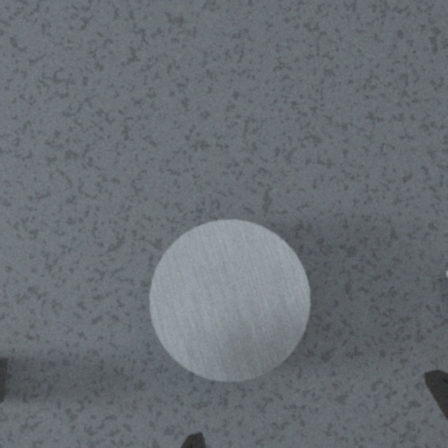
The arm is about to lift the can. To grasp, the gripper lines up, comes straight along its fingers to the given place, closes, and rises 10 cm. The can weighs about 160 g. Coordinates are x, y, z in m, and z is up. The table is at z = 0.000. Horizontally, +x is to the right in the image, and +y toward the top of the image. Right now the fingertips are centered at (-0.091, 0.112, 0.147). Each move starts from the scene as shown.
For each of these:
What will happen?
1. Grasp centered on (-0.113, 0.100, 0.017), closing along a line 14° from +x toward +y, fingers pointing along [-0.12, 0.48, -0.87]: A finger catches its edge, and pushes it aside.
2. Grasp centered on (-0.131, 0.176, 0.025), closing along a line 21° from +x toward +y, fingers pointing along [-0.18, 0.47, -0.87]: It slips out of the fingers as they lift.
